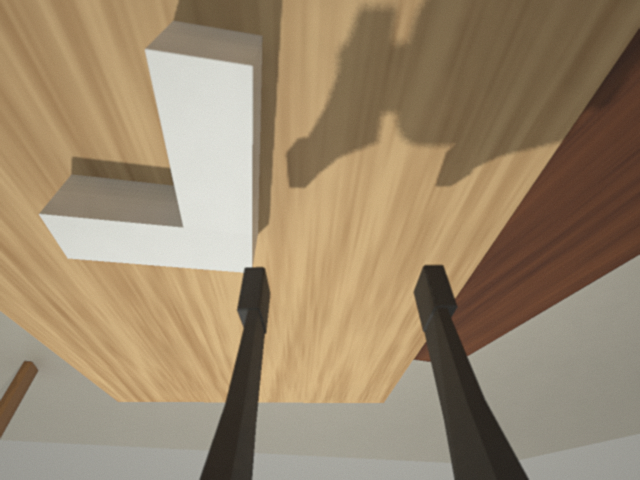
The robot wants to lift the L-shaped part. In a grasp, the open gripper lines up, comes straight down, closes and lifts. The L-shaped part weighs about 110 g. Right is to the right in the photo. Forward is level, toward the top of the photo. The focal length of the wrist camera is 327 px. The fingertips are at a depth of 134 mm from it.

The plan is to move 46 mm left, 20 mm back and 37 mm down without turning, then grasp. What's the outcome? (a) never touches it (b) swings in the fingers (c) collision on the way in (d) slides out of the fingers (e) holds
c
